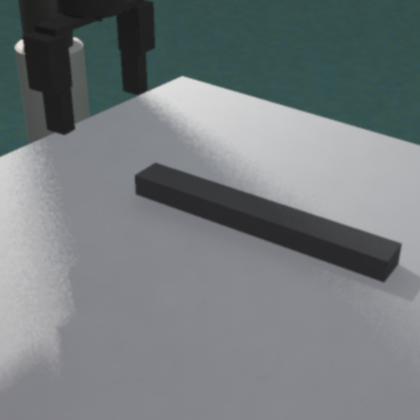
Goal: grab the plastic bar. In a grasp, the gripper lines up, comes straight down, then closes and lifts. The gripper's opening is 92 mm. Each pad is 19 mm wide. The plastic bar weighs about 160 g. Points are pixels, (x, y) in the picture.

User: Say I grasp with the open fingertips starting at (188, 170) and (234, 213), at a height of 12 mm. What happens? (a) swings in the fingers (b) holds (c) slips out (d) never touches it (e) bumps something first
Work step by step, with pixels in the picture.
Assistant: Way in: a finger hits the plastic bar at (243, 204).
Answer: e
